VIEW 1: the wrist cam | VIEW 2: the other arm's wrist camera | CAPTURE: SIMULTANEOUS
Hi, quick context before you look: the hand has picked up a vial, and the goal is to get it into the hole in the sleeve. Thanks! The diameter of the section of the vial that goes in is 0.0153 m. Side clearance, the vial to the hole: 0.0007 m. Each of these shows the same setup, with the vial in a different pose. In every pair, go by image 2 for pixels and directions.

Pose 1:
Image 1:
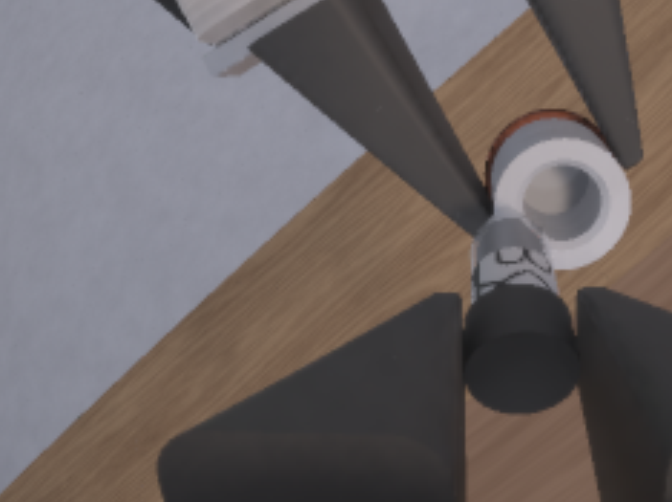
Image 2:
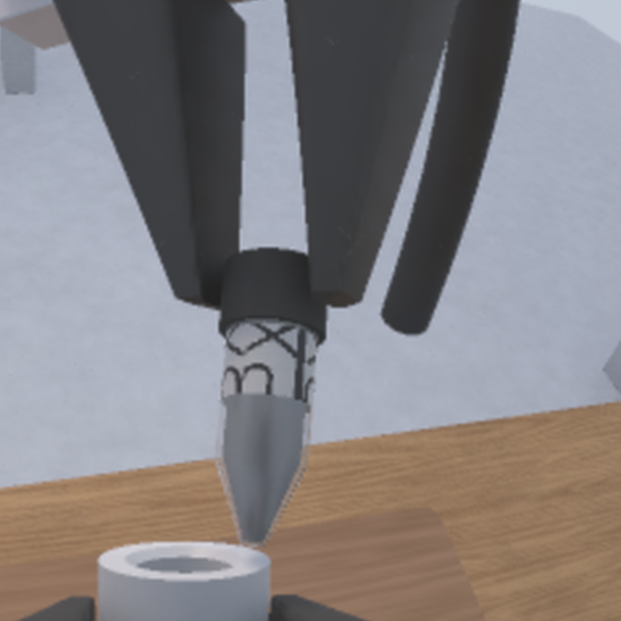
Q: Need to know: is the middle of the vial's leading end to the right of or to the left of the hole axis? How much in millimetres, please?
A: right, 11 mm

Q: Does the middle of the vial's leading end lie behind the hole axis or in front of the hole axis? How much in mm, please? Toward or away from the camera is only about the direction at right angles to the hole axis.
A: in front, 4 mm
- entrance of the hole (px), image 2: [184, 558]
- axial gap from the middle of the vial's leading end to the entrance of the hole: 3 mm

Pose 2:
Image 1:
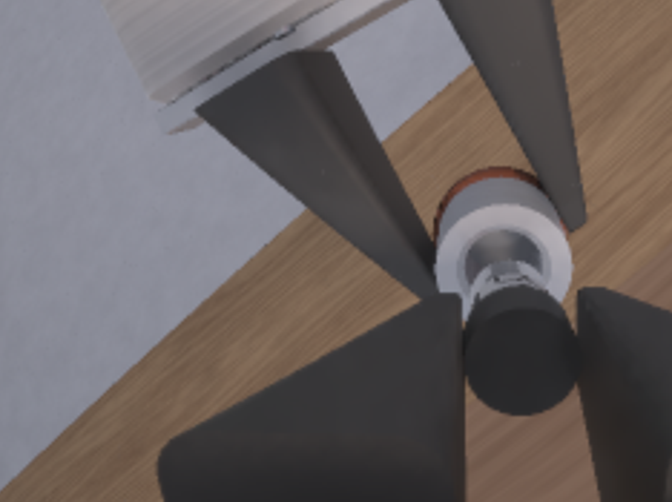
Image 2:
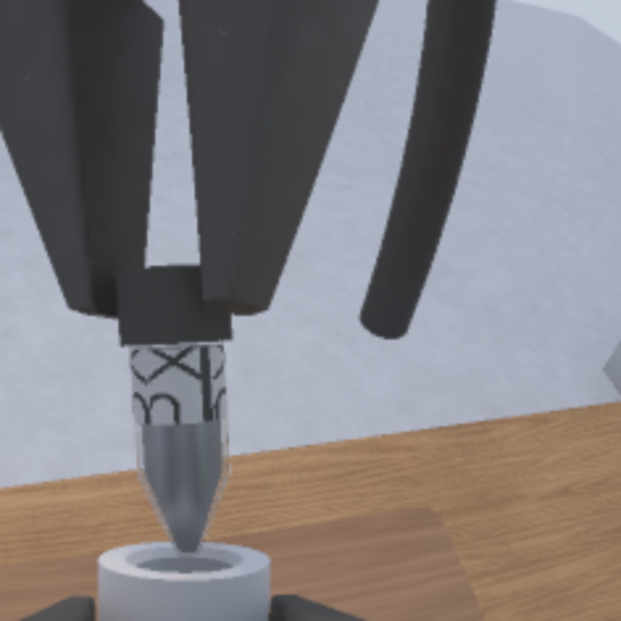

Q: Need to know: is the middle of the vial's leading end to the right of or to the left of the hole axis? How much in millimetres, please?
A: right, 1 mm

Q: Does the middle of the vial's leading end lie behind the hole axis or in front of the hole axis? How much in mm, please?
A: behind, 2 mm
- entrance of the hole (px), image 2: [184, 558]
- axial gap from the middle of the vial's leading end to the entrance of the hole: 0 mm

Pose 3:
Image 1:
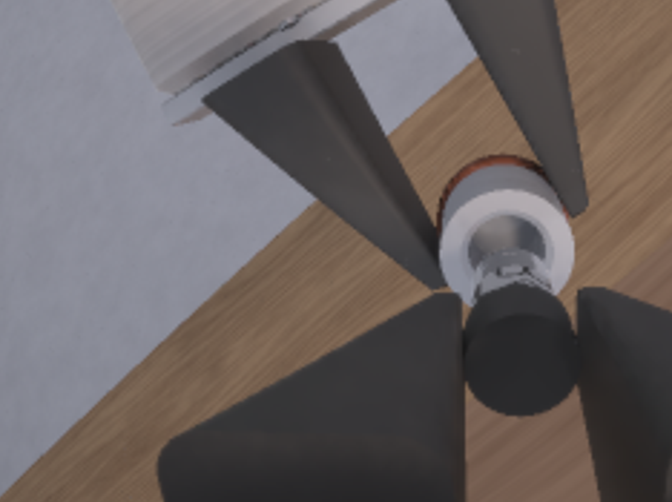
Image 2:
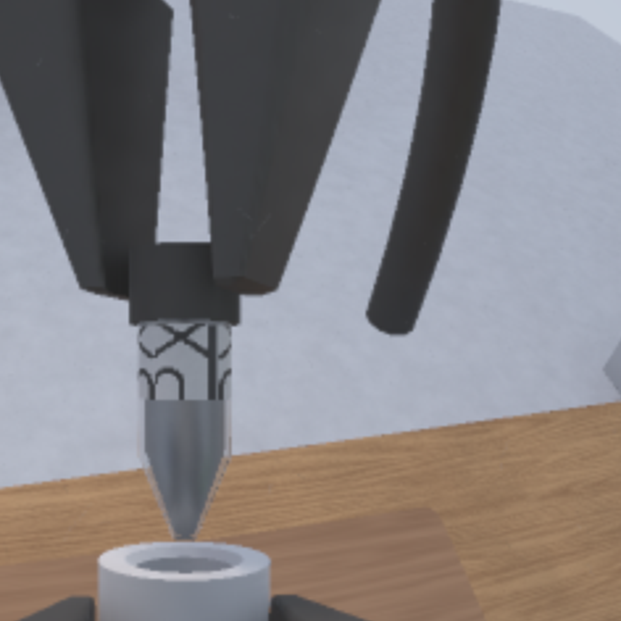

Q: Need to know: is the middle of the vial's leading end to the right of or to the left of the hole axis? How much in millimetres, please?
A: 0 mm

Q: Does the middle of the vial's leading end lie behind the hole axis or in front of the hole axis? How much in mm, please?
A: 0 mm
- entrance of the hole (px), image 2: [184, 558]
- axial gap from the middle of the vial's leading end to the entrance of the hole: 3 mm

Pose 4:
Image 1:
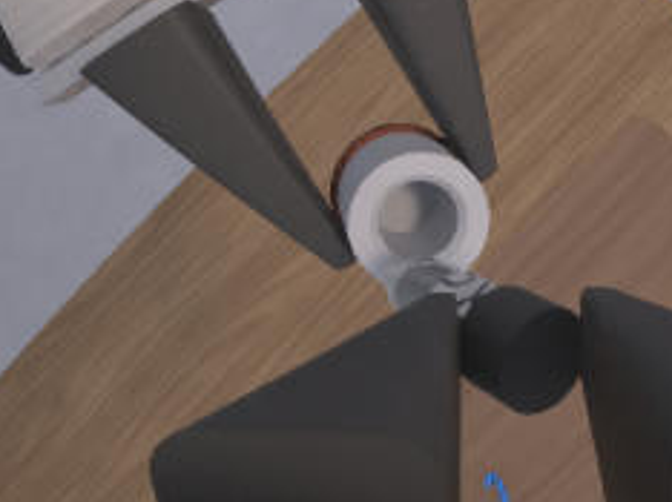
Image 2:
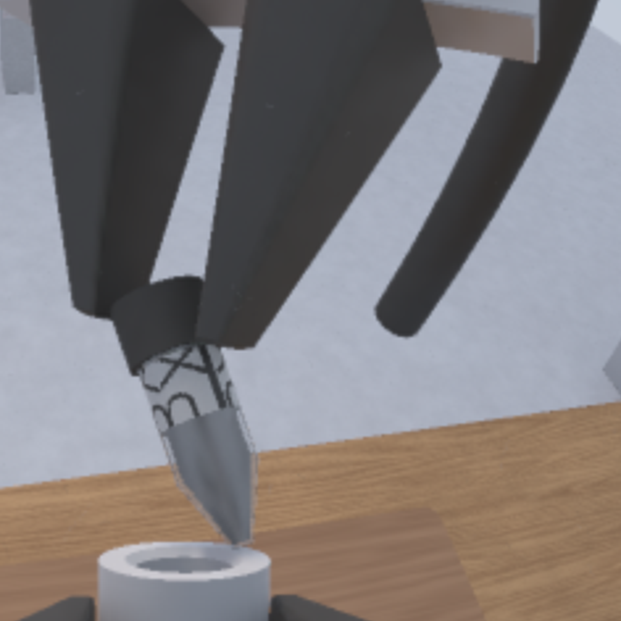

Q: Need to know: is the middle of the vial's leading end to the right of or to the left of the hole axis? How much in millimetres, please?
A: right, 10 mm

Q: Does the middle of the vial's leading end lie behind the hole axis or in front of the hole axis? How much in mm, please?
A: behind, 6 mm
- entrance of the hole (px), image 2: [184, 558]
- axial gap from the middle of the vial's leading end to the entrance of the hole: 1 mm

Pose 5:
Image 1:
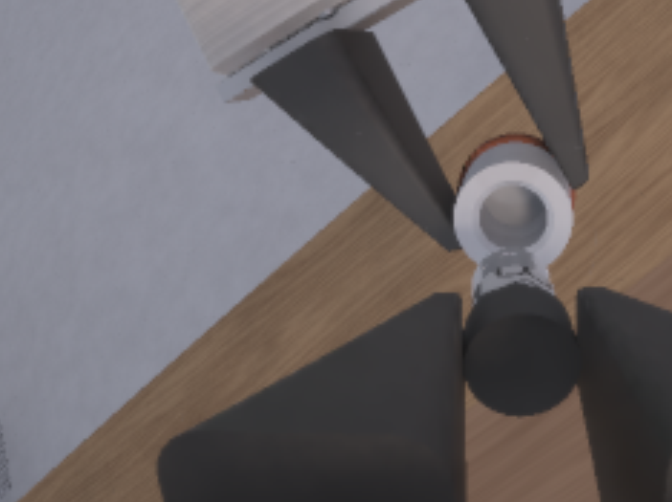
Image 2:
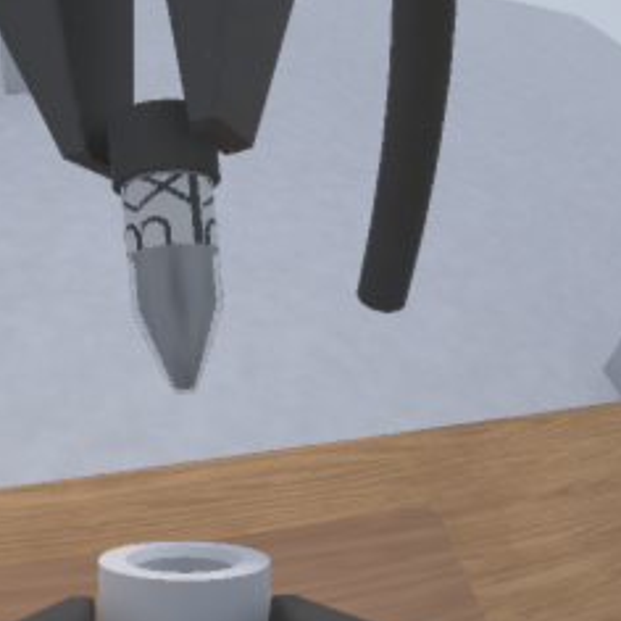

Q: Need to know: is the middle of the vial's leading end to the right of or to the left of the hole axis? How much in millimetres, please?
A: 0 mm

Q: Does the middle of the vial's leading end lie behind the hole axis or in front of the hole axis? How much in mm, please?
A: 0 mm
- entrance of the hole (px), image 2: [184, 558]
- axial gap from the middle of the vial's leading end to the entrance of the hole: 28 mm

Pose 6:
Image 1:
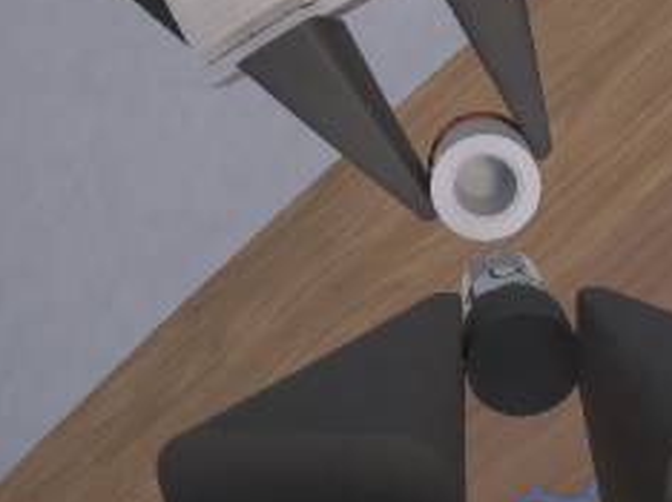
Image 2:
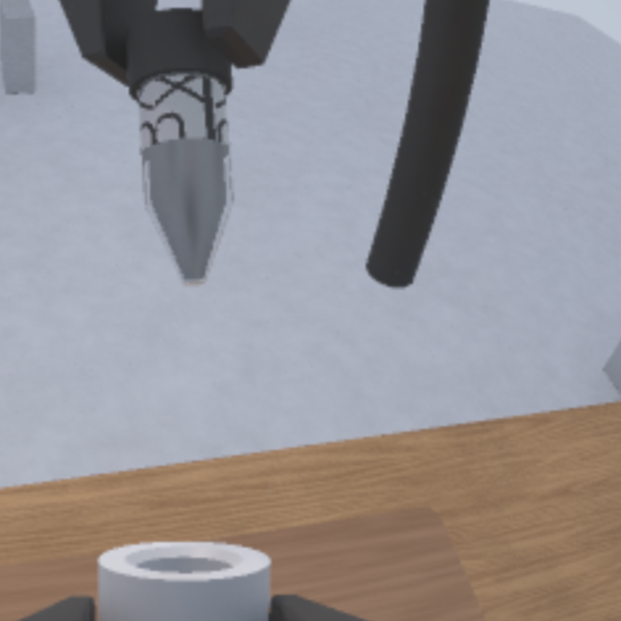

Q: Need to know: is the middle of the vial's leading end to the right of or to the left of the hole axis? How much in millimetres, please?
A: right, 2 mm

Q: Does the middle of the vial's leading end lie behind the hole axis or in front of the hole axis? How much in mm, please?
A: behind, 3 mm
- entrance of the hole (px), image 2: [184, 558]
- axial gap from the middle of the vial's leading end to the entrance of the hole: 46 mm
